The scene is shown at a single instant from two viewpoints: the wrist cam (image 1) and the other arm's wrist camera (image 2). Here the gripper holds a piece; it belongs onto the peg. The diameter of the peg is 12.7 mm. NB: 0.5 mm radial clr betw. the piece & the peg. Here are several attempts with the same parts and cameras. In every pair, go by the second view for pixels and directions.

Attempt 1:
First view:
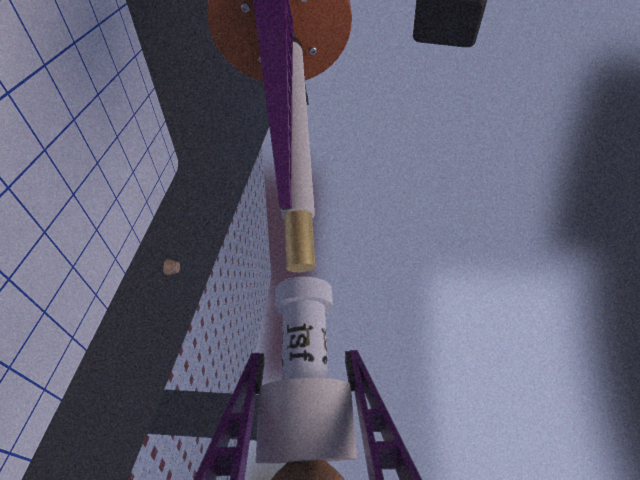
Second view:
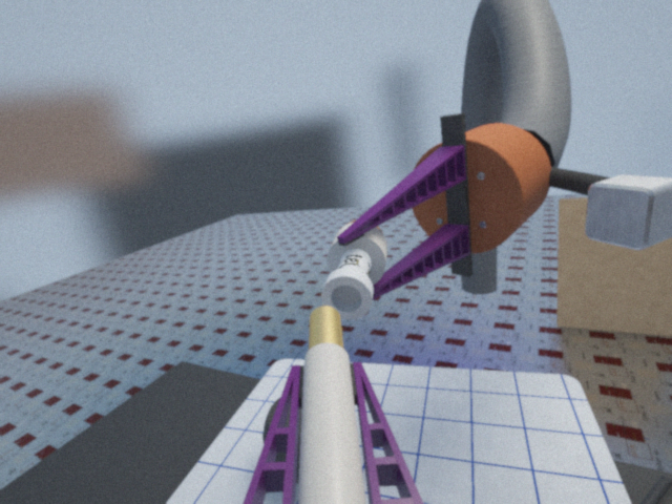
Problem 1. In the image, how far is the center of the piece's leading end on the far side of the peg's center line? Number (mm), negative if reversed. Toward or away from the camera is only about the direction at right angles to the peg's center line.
-1.5

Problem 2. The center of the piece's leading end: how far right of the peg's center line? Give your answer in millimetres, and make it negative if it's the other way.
9.7

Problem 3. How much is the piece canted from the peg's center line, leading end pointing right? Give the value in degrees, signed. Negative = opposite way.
-12

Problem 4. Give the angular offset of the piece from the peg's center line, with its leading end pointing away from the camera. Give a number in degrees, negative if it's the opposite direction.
-1

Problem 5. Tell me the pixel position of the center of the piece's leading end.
[346, 298]

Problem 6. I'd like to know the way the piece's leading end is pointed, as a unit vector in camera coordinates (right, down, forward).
[-0.17, 0.40, -0.90]

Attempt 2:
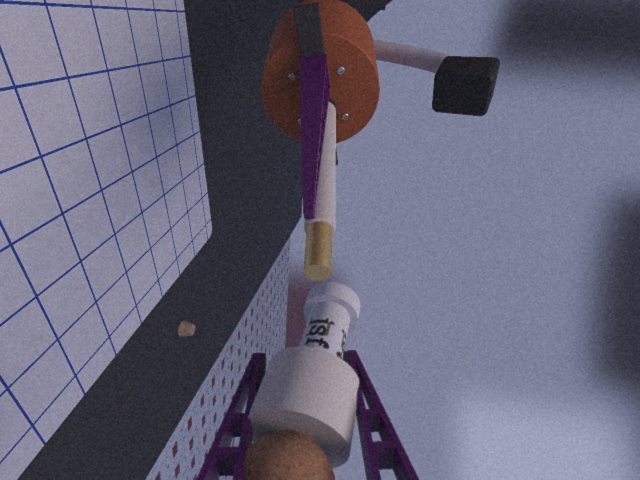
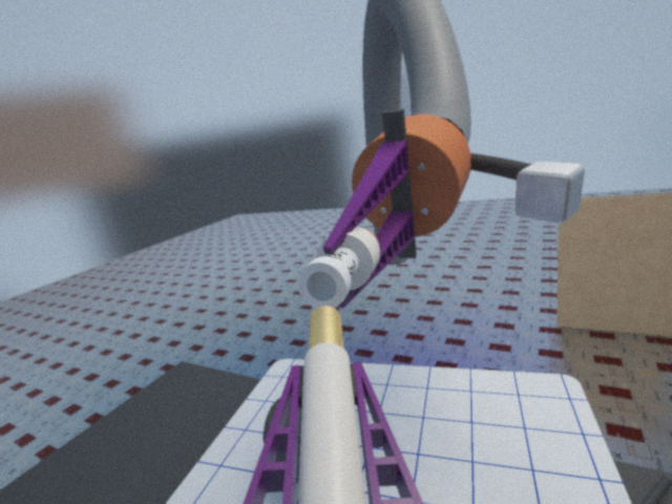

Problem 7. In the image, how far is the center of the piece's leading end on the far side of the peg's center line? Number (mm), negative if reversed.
-7.2

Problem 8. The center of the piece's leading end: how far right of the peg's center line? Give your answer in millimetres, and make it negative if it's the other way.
-1.0

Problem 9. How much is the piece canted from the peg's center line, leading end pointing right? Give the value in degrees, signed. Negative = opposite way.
-19

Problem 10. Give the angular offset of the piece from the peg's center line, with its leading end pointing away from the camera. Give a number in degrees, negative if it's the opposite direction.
-9

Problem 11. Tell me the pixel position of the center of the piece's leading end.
[321, 286]

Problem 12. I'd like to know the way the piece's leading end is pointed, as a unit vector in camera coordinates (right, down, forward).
[-0.29, 0.26, -0.92]
